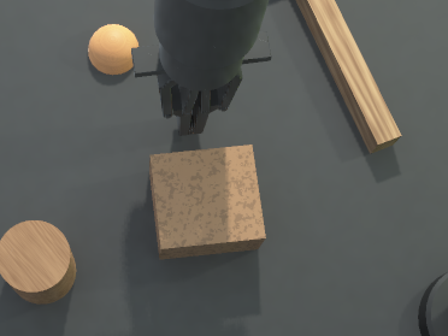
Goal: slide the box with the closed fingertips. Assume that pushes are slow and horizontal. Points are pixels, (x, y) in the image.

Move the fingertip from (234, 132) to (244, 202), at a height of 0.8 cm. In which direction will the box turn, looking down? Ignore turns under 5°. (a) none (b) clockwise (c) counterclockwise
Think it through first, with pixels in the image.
In the image, it goes mostly down.
The center of mass is at (205, 203).
The push's line passes right of the center of mass.
Pushing down, right of the center of mass, turns it clockwise.
Answer: b
